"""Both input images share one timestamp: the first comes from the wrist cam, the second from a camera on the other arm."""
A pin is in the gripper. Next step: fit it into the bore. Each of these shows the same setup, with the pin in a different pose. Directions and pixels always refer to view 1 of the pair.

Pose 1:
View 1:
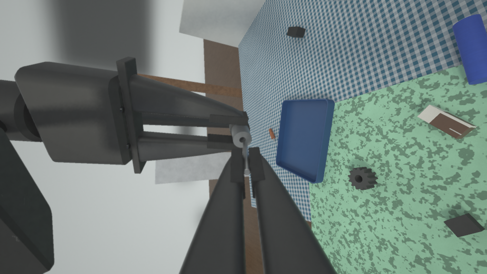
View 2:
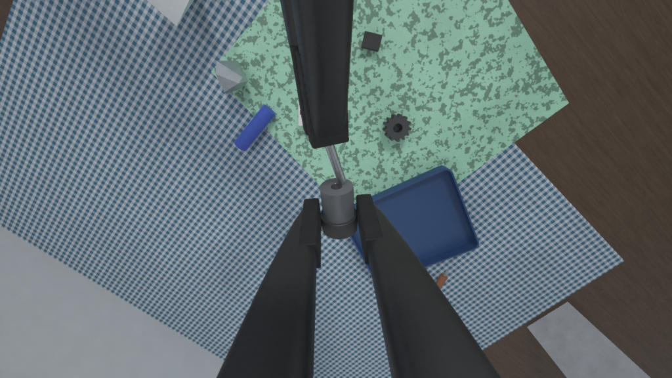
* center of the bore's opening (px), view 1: (242, 139)
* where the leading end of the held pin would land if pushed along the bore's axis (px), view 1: (244, 143)

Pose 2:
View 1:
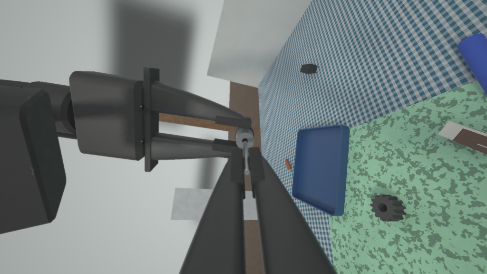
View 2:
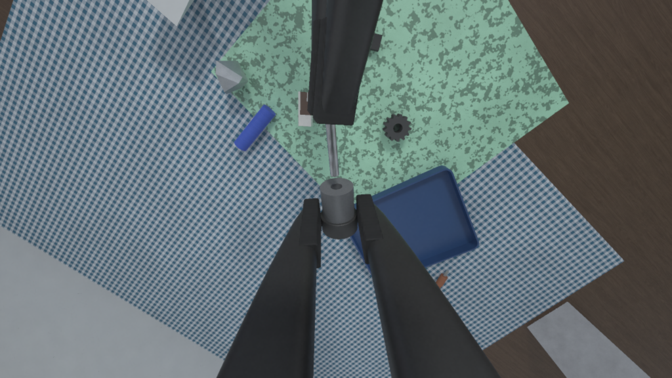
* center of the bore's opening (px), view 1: (245, 141)
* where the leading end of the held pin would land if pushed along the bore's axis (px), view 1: (244, 140)
